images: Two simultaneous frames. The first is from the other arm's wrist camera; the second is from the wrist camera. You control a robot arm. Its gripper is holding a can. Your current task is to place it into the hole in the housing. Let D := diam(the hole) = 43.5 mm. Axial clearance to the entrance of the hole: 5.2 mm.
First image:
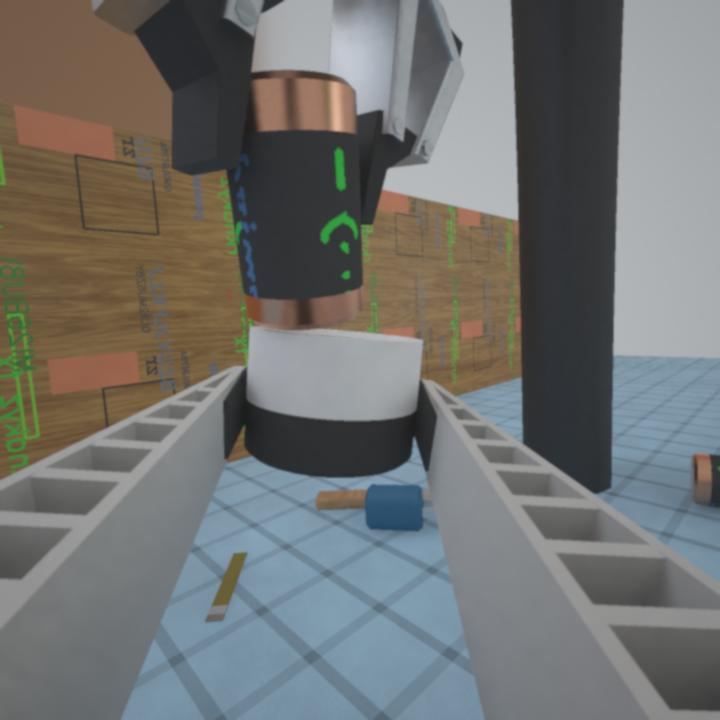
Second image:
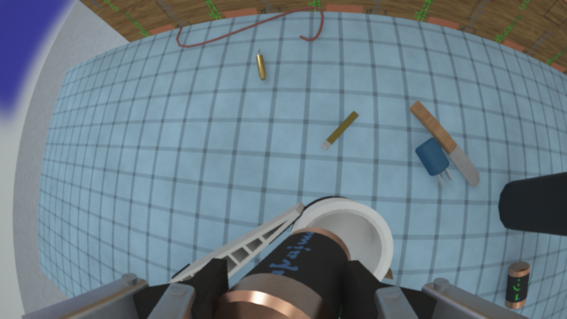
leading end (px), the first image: (306, 315)
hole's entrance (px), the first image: (337, 333)
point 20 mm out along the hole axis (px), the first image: (342, 270)
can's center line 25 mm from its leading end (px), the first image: (298, 227)
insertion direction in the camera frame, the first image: [-0.08, 0.99, 0.10]
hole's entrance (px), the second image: (341, 255)
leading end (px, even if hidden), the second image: (315, 260)
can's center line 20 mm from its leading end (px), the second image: (303, 280)
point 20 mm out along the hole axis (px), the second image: (349, 270)
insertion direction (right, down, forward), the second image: [0.09, 0.07, 0.99]
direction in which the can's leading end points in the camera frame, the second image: [0.36, -0.03, 0.93]
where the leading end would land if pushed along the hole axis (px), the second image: (314, 256)
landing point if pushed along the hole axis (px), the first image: (305, 332)

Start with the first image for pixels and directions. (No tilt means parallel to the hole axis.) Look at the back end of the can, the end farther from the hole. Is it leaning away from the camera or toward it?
Toward it

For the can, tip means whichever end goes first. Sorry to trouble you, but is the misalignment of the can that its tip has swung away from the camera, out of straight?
Yes

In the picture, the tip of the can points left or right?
right

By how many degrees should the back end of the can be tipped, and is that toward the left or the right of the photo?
8°, toward the right.

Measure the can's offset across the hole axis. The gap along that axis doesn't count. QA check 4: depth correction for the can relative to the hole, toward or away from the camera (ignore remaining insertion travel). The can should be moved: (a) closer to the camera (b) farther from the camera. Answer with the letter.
b

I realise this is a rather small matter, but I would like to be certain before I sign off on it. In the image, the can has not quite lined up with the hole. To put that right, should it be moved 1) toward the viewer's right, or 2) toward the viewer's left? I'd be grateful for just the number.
1

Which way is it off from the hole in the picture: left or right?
Left

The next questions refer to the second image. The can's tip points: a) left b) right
b

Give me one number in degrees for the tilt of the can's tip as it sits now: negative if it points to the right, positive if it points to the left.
-17°
